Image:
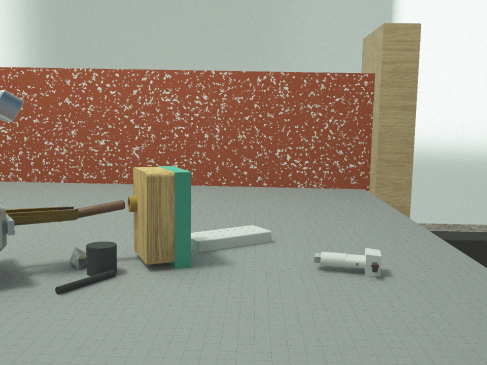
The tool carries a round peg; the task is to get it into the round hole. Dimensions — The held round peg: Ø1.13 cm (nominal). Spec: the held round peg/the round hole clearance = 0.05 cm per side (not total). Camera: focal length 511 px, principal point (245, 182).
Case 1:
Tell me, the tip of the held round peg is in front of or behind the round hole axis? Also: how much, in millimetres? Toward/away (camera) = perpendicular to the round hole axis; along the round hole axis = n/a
Hard to tell from this view: probably between 14.0 mm in front and 12.0 mm behind. I'd look again from closer, or from another side.
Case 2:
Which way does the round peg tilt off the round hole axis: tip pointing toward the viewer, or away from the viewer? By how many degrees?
4 deg toward
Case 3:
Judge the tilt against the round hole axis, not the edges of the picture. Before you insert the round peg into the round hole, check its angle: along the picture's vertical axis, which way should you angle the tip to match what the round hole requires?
Down
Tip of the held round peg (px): (124, 204)
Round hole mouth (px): (129, 204)
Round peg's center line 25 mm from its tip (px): (103, 208)
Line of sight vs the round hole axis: 80 deg
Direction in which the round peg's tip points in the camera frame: [0.92, -0.18, 0.34]
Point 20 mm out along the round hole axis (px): (111, 204)
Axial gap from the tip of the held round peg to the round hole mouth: 5.1 mm
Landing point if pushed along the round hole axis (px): (129, 204)
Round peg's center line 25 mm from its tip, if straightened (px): (102, 205)
